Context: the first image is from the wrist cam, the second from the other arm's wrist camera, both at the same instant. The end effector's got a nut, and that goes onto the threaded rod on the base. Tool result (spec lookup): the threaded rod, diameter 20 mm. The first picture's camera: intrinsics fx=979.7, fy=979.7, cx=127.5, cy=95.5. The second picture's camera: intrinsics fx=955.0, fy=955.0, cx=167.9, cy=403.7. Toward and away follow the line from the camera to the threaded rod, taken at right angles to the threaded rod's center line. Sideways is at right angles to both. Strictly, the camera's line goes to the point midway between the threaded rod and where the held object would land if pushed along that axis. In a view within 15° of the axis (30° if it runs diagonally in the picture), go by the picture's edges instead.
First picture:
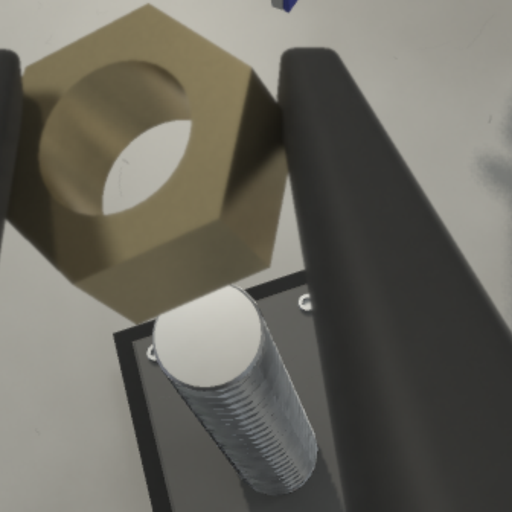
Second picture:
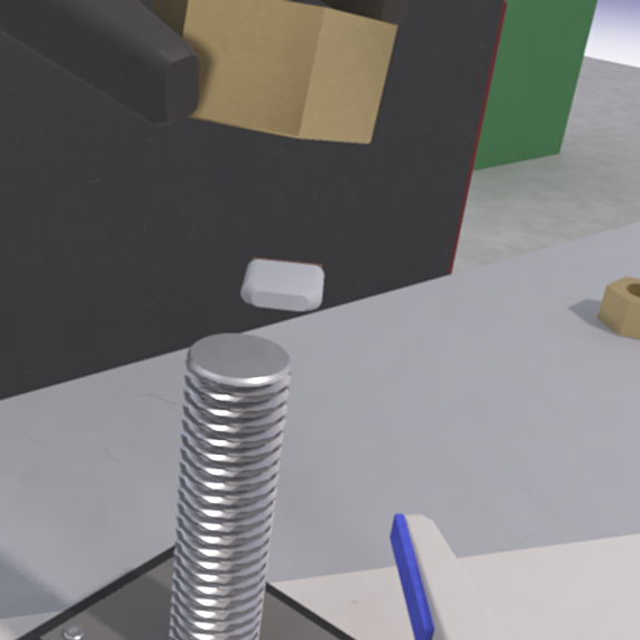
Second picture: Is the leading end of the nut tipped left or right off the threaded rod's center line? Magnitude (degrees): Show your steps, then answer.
Leading end at (252, 121)
10 mm back along its center line: (264, 54)
If it were straight, that would be at (257, 54)
The difference has a component of 6.9 px right
At about 6.63 px/mm, that's 6.9 / 6.63 = 1.0 mm
Its top leans asin(1.0 / 10) = 6° that way, so its leading end points left
Final answer: Left, 6 deg

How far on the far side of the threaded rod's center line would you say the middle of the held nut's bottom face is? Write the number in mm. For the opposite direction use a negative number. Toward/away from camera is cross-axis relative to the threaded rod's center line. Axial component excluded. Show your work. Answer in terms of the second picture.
The second picture: leading end at (252, 121), threaded rod at (239, 355)
The first picture: leading end at (170, 189), threaded rod at (207, 333)
Let g be the gap along the axis, d the offset away from the second picture's camera, and s the offset to the right in the second picture
s ≈ -1.4 mm
In the second picture it looks 36.3 mm out along the axis: 0.89 g + 0.45 d = 36.3
In the first picture it looks 5.3 mm across the axis (right is positive): -0.9 d - 0.45 s = 5.3
Solving: g = 43.4 mm, d = -5.2 mm
Final answer: -5.2

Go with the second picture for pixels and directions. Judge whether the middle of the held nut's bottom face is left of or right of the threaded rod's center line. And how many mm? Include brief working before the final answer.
Leading end at (252, 121), threaded rod at (239, 355)
Gap along the axis ≈ 43.4 mm
Pushed straight on, it lands at (230, 367)
Its miss has a component of 7.6 px left
Scale that way ≈ 5.54 px/mm
Offset = 7.6 / 5.54 = 1.4 mm
Final answer: Left, 1.4 mm

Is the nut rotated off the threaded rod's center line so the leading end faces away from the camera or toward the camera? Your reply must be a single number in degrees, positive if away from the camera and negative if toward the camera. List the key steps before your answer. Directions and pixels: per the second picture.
If it were straight, the nut would be seen about 77° from end-on
It's seen about 86° from end-on
Its top leans 86 - 77 = 9° away from the camera, so its leading end points toward the camera
Final answer: -9
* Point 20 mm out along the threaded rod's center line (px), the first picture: (179, 285)
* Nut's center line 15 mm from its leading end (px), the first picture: (120, 142)
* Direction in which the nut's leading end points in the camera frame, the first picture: [0.44, 0.45, 0.77]
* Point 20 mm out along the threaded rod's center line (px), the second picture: (248, 252)
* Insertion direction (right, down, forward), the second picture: [-0.04, 0.86, 0.50]
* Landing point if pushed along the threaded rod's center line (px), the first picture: (231, 311)
